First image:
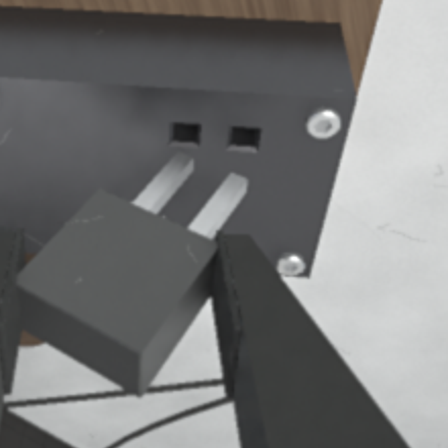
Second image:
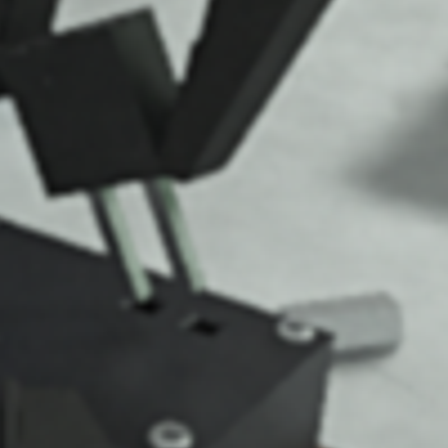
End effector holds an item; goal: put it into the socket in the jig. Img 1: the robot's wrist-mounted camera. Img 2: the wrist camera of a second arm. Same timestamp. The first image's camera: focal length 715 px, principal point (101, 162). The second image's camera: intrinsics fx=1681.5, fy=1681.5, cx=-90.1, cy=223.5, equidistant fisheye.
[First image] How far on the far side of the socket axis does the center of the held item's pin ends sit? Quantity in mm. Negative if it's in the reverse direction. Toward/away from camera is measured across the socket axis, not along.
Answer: 4.2
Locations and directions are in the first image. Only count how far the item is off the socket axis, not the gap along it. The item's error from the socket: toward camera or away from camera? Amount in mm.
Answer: Away from camera, 4.2 mm.
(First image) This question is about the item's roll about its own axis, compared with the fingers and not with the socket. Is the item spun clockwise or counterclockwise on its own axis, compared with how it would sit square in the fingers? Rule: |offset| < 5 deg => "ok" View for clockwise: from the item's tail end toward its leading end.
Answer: ok
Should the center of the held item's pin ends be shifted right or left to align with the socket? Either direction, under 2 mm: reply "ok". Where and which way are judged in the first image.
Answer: ok
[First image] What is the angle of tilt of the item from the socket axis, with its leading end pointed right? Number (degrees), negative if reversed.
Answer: 26
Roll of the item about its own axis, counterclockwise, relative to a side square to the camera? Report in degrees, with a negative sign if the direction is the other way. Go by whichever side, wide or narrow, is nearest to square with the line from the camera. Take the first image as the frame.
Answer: 23
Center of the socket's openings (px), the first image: (214, 137)
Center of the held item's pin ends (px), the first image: (211, 171)
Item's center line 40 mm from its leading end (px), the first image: (101, 307)
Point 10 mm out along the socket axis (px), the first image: (213, 169)
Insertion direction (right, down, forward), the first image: [0.14, -0.66, 0.74]
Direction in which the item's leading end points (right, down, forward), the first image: [0.56, -0.57, 0.61]
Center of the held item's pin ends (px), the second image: (164, 293)
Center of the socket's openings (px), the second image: (174, 313)
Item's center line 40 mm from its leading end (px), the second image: (87, 74)
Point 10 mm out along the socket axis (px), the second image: (179, 263)
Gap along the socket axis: 5.8 mm
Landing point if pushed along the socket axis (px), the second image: (162, 322)
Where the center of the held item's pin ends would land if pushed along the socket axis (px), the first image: (212, 152)
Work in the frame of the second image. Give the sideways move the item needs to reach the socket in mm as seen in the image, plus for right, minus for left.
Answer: +2.1 mm
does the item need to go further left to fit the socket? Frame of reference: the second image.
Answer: no
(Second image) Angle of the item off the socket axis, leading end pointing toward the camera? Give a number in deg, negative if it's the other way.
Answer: 13
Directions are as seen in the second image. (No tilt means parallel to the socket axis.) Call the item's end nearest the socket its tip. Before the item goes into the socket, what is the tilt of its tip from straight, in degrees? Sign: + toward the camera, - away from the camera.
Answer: +13°
